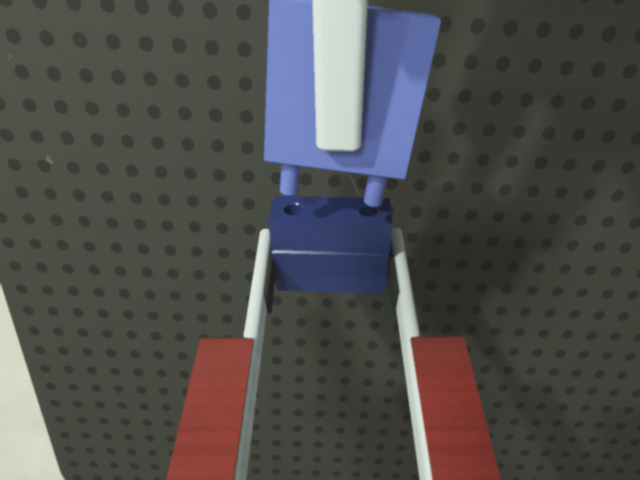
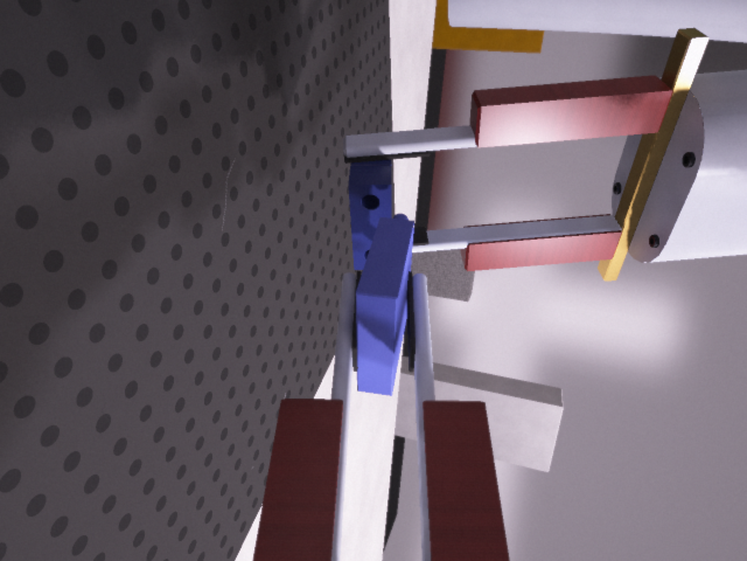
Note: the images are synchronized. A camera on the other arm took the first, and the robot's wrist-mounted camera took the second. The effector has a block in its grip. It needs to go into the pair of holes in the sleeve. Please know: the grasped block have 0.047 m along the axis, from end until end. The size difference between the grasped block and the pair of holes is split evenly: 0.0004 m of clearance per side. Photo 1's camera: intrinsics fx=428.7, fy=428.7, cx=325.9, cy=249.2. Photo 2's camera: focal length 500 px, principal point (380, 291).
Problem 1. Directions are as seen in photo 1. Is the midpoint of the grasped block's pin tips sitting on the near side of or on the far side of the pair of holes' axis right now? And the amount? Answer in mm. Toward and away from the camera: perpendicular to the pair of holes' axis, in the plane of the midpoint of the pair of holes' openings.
9.5 mm to the near side

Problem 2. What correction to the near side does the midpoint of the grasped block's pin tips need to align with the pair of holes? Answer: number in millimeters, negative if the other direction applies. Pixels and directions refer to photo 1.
-9.5

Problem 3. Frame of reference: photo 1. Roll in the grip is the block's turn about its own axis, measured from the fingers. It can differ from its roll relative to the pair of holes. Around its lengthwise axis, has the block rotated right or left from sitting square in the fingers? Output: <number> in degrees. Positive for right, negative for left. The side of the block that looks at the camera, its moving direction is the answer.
-1.1

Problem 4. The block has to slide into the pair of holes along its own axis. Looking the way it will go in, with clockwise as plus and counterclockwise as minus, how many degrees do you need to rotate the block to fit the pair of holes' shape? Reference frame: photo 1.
-1.5°

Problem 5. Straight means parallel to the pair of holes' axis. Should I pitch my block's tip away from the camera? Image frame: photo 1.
Yes.

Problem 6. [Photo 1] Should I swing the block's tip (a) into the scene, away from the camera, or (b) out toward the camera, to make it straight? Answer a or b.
a

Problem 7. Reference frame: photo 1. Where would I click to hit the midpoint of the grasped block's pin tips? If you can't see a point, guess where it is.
(330, 198)

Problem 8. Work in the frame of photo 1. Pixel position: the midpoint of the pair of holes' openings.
(330, 209)

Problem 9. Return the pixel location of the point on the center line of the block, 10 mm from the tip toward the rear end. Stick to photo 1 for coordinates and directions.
(335, 164)

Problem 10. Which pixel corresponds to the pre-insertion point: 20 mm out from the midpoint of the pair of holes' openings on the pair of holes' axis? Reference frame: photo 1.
(330, 151)

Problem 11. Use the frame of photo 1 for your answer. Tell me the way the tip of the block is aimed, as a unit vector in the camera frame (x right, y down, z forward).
[-0.11, 0.83, 0.55]

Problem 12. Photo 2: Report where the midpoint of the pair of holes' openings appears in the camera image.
(371, 230)

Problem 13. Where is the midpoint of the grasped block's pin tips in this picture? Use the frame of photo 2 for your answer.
(399, 249)

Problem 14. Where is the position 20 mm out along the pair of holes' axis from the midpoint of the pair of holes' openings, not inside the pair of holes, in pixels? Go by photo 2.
(369, 269)

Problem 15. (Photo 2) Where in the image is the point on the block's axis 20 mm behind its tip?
(390, 286)

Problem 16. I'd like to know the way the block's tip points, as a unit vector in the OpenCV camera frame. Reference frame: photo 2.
[0.16, -0.62, 0.77]

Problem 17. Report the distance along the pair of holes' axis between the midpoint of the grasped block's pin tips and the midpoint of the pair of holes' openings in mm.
10.8 mm

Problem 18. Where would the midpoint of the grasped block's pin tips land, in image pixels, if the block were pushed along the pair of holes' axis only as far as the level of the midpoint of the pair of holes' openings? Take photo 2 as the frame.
(398, 229)

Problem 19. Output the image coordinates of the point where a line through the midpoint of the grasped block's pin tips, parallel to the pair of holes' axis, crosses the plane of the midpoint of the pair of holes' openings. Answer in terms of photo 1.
(330, 228)
